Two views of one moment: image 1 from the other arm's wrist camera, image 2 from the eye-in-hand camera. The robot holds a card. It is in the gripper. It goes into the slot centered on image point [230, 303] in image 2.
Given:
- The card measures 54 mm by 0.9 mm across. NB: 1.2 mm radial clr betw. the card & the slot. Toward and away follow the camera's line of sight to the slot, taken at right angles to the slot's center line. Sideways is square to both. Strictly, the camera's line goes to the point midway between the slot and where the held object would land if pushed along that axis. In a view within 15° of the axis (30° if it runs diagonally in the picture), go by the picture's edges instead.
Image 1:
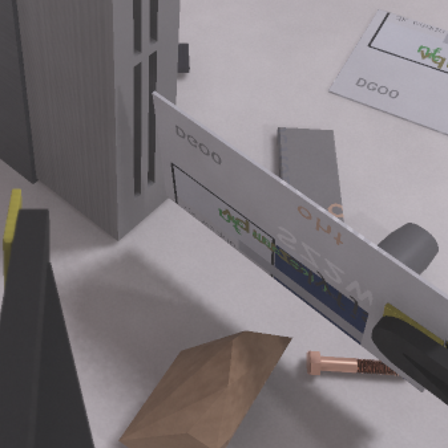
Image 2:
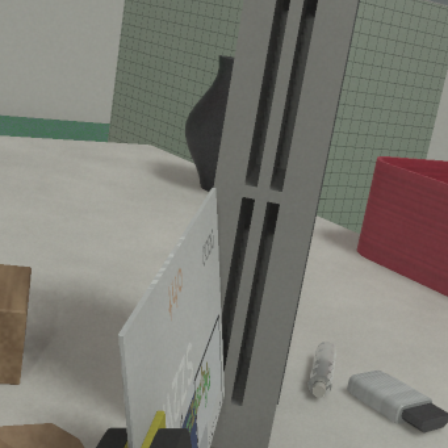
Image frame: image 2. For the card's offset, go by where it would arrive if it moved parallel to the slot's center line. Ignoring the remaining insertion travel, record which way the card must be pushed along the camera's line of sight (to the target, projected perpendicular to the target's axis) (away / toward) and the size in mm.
Away, 4.6 mm

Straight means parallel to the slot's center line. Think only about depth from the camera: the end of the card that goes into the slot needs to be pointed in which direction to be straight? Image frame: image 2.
Away from the camera

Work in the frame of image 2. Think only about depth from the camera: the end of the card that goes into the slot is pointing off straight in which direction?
Toward the camera

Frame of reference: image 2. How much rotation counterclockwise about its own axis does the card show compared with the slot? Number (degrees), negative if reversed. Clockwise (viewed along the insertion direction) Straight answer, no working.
+11

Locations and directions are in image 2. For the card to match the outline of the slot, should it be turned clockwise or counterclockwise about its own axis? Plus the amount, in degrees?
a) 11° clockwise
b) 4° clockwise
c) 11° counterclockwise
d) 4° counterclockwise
a

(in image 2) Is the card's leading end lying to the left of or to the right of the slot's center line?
left

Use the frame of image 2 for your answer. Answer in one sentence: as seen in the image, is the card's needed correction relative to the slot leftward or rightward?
Its needed correction is rightward.
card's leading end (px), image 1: (160, 147)
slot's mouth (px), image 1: (137, 135)
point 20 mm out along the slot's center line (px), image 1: (191, 171)
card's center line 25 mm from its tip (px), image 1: (231, 199)
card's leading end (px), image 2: (218, 296)
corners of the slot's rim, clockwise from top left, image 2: (242, 196), (255, 199), (219, 401), (207, 399)
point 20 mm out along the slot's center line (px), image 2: (221, 330)
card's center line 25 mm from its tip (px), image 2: (202, 337)
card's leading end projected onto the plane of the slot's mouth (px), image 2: (223, 283)
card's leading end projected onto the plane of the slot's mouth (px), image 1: (131, 127)

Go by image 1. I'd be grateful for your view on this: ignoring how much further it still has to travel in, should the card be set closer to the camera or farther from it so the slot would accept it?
farther

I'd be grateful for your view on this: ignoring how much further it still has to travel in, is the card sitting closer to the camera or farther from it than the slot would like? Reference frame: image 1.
closer
